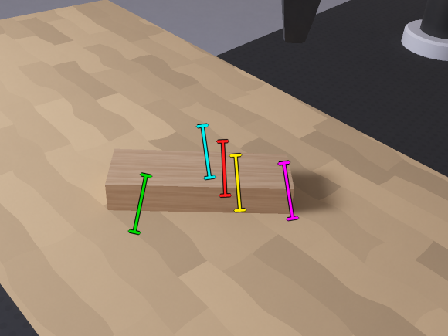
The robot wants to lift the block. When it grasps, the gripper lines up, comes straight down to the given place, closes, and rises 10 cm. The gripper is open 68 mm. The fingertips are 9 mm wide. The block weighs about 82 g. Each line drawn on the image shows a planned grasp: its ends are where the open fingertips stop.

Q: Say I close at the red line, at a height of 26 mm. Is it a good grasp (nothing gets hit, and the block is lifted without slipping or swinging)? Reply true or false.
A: false
